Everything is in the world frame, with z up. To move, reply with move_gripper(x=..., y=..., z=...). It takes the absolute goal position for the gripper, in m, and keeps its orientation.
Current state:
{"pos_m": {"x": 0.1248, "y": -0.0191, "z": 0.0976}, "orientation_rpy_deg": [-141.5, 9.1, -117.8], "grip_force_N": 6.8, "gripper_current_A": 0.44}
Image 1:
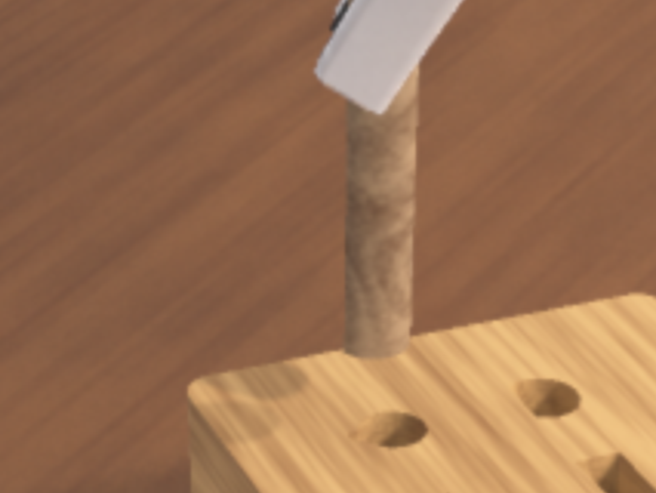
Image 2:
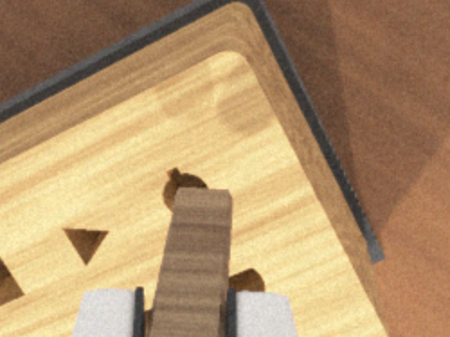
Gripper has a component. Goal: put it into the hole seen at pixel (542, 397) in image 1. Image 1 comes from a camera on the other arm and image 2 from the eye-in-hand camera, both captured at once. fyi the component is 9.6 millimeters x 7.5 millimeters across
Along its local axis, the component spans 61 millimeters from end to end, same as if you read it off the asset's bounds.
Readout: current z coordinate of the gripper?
0.0976
